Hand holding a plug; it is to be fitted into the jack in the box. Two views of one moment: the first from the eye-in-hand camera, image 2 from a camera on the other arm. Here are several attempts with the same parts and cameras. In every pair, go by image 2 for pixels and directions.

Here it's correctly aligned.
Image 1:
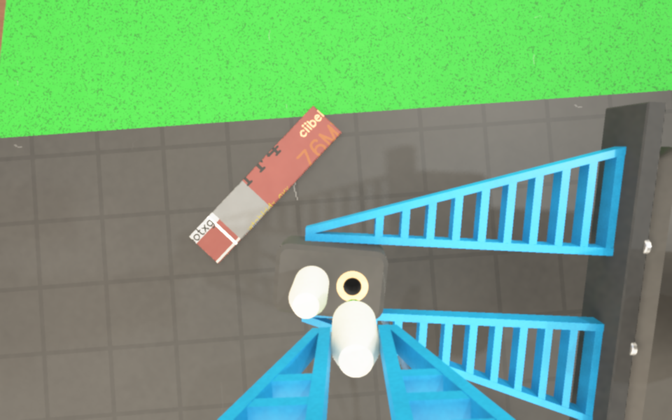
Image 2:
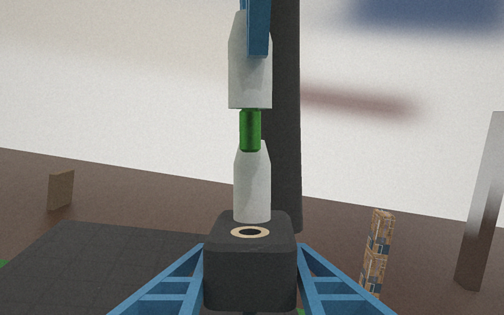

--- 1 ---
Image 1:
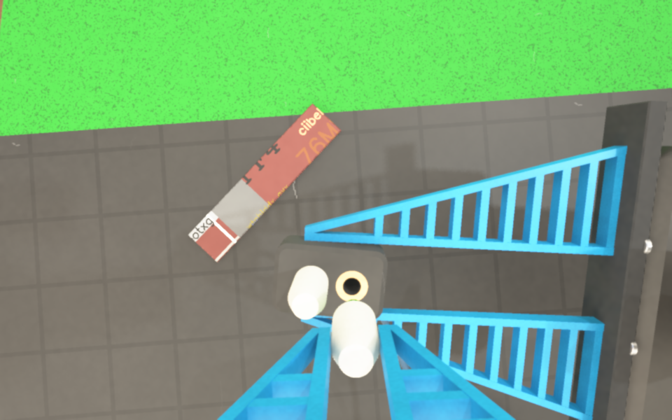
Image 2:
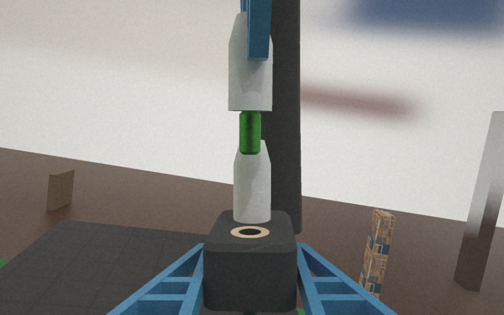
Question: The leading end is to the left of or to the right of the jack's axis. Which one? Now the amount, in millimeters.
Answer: Left, 0.1 mm
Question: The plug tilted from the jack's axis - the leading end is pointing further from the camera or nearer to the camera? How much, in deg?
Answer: 0°
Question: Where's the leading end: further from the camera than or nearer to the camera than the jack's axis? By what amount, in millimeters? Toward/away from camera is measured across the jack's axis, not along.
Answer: Nearer, 0.2 mm
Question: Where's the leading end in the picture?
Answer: (249, 154)
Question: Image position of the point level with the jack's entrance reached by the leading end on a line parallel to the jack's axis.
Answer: (249, 232)

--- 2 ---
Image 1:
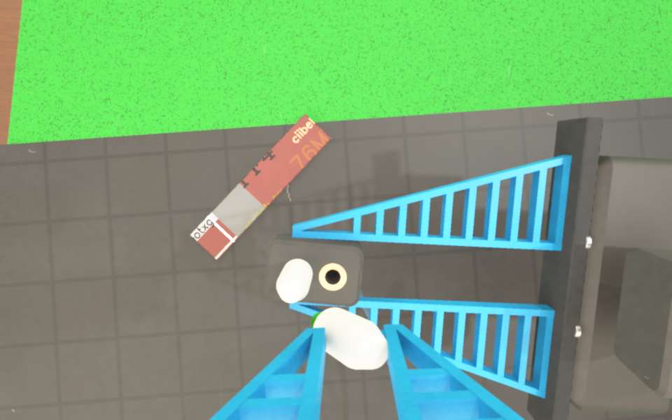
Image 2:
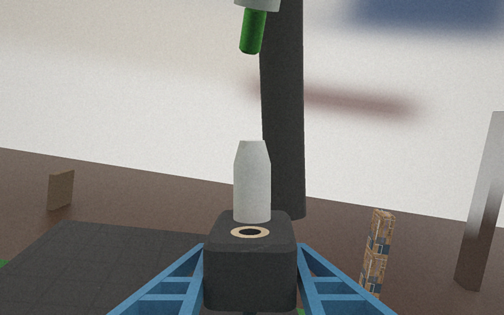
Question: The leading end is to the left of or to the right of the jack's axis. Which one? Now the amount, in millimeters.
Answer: Left, 0.3 mm
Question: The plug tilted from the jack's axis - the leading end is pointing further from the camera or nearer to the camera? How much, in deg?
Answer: Further, 22°
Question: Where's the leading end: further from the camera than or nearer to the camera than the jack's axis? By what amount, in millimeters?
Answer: Further, 2.5 mm
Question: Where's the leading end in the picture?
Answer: (248, 52)
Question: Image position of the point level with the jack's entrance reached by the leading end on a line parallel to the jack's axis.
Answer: (248, 229)
